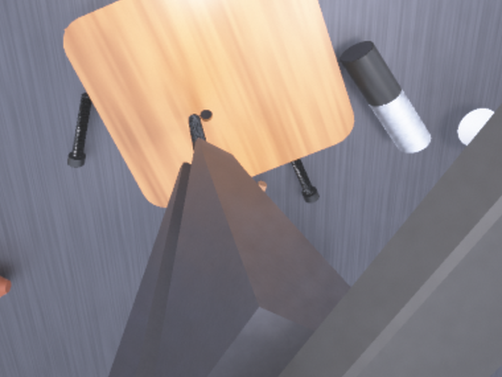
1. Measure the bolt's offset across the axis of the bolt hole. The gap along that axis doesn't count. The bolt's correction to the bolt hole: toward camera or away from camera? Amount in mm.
Away from camera, 1.4 mm.
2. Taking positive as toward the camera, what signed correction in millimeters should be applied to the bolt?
-1.4 mm
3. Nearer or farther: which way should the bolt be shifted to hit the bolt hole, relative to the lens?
Farther
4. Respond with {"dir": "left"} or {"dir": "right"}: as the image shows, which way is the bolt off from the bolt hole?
{"dir": "left"}
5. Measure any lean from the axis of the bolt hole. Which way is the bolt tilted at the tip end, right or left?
Left
